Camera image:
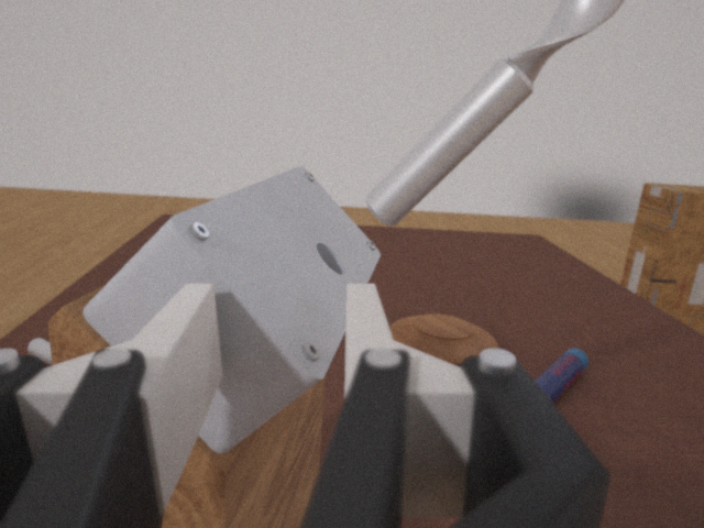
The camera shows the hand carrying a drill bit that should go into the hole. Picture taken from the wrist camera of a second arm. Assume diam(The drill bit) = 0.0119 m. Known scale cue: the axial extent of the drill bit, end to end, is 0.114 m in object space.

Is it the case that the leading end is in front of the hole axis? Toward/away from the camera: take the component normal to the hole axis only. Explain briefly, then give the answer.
Leading end at (378, 213), hole at (331, 258)
Gap along the axis ≈ 20.8 mm
Pushed straight in, it lands at (326, 258)
Its miss has a component of 3.2 px toward the viewer
Scale that way ≈ 1.14 px/mm
Offset = 3.2 / 1.14 = 2.8 mm
Answer: Yes
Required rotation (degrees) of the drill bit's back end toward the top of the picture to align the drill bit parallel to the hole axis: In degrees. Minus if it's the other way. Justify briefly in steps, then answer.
Leading end at (378, 213)
50 mm back along its center line: (516, 75)
If it were straight, that would be at (524, 86)
The difference has a component of 13.4 px toward the top of the picture
At about 3.98 px/mm, that's 13.4 / 3.98 = 3.4 mm
Its back end leans asin(3.4 / 50) = 4° that way, so its leading end points toward the bottom of the picture
Answer: -4
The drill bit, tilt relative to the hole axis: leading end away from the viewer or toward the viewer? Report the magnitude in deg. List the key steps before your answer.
Leading end at (378, 213)
50 mm back along its center line: (516, 75)
If it were straight, that would be at (524, 86)
The difference has a component of 1.3 px toward the viewer
At about 0.51 px/mm, that's 1.3 / 0.51 = 2.5 mm
Its back end leans asin(2.5 / 50) = 3° that way, so its leading end points away from the viewer
Answer: Away, 3 degrees
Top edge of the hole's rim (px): (317, 243)
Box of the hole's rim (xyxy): [316, 242, 345, 275]
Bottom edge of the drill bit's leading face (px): (390, 225)
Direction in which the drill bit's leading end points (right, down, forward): [-0.67, 0.65, 0.36]
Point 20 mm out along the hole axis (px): (380, 216)
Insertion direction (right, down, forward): [-0.73, 0.61, 0.31]
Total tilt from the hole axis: 5 degrees
